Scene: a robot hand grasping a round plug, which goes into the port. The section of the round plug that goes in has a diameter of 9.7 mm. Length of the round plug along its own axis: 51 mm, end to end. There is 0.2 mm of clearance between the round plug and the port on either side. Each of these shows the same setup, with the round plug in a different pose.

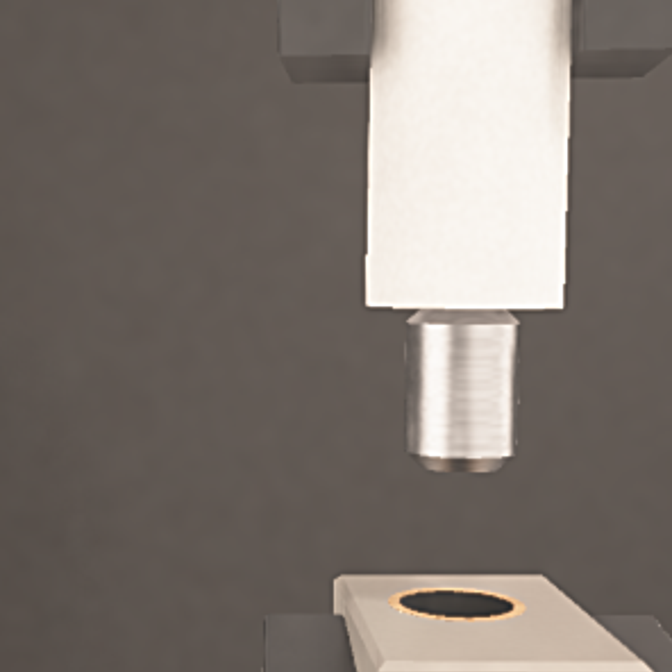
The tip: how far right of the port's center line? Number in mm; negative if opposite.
0.0
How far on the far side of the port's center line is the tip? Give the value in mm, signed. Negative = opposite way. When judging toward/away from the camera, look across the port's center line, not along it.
0.0
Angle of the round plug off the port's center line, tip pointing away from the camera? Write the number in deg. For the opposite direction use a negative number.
0
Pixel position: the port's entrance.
(456, 604)
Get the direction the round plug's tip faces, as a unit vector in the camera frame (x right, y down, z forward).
[0.00, 1.00, 0.10]

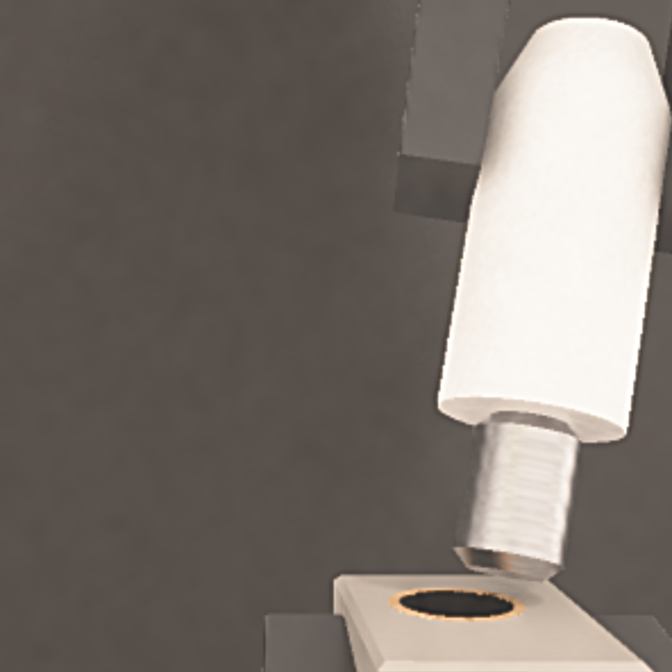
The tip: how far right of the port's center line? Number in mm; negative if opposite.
+4.2
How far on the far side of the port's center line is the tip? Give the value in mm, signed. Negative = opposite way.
+1.4
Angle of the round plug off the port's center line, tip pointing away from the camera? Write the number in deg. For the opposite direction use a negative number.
-17
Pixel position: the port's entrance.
(456, 604)
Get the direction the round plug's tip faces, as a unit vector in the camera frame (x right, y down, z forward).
[-0.20, 0.97, -0.16]
